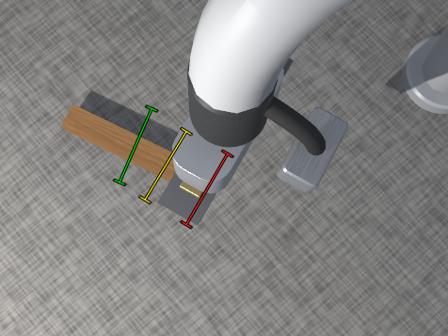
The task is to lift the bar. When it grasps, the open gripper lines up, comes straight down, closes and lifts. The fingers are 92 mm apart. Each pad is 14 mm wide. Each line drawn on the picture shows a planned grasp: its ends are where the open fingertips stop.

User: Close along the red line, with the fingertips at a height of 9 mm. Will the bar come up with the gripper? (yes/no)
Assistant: no
